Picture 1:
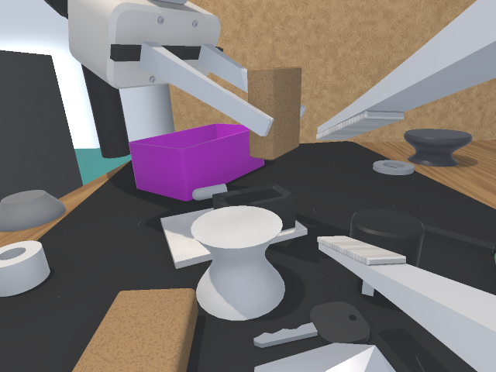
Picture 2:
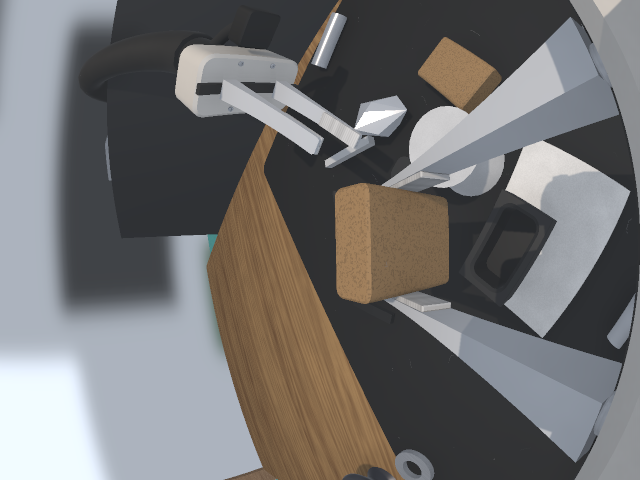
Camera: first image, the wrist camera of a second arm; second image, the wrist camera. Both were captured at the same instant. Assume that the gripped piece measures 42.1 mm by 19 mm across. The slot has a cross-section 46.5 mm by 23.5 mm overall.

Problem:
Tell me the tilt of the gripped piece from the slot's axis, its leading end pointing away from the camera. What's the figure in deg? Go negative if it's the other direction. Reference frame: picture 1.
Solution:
+2.1
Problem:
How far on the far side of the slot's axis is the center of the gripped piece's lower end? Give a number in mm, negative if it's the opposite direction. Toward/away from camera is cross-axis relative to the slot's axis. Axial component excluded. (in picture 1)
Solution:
-19.0
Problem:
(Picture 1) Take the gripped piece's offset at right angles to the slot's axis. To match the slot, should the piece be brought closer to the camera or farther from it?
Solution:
Farther
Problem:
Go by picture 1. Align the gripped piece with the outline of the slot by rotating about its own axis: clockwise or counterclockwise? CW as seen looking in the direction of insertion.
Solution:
clockwise
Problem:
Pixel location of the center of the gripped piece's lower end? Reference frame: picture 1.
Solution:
(275, 151)
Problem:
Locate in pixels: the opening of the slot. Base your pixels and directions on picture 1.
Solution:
(253, 194)
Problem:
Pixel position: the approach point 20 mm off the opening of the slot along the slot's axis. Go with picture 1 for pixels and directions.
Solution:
(252, 171)
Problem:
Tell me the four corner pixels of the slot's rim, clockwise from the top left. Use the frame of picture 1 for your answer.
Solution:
(221, 195), (272, 185), (285, 194), (231, 205)
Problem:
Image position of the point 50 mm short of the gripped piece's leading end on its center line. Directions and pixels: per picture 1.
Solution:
(275, 75)
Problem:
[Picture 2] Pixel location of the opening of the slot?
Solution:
(503, 249)
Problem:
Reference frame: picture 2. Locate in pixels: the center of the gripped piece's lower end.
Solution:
(433, 240)
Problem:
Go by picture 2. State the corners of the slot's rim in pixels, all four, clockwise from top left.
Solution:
(505, 202), (539, 224), (498, 293), (469, 270)
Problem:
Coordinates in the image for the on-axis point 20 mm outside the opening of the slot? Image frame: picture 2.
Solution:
(493, 251)
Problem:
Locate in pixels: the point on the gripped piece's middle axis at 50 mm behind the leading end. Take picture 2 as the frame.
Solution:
(360, 243)
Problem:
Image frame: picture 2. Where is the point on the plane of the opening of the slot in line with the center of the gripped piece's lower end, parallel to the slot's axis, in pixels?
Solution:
(465, 237)
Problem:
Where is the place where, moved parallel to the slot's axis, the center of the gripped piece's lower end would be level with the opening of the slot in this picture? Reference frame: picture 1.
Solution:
(276, 203)
